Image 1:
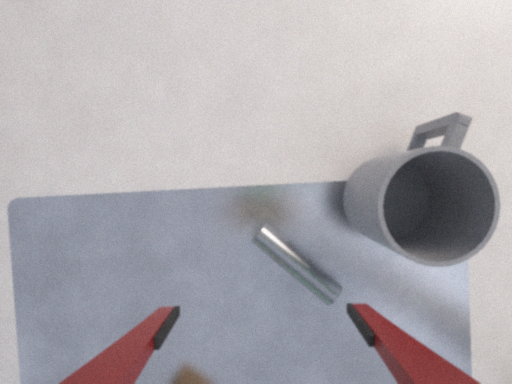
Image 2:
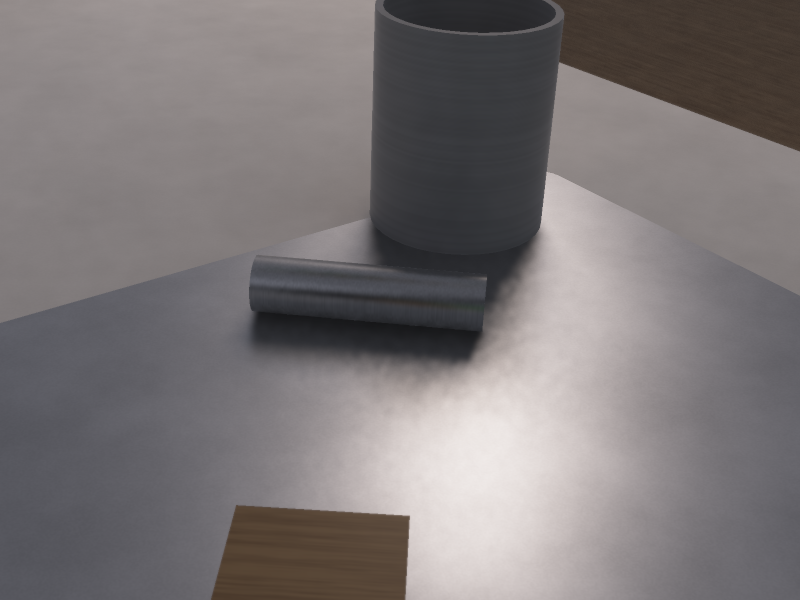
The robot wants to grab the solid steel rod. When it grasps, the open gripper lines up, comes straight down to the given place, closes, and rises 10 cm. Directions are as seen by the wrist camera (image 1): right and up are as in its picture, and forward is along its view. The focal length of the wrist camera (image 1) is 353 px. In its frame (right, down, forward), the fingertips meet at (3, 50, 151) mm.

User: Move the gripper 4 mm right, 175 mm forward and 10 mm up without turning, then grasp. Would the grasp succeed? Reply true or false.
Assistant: false
